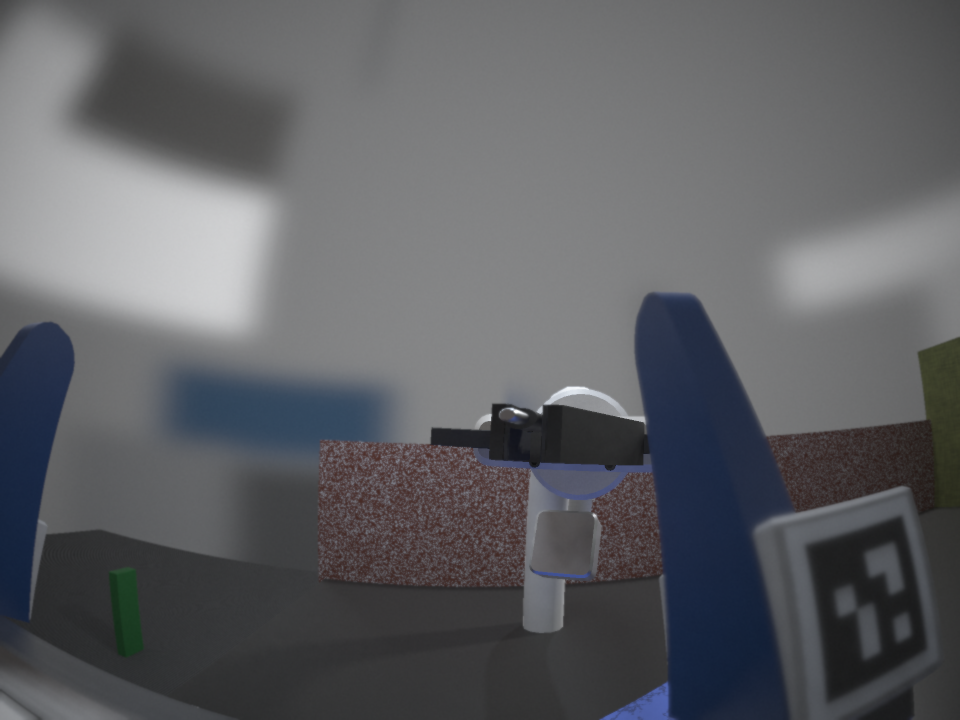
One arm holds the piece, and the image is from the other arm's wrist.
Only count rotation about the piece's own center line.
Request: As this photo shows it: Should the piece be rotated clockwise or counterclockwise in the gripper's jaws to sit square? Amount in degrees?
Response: Clockwise, 6.0 degrees
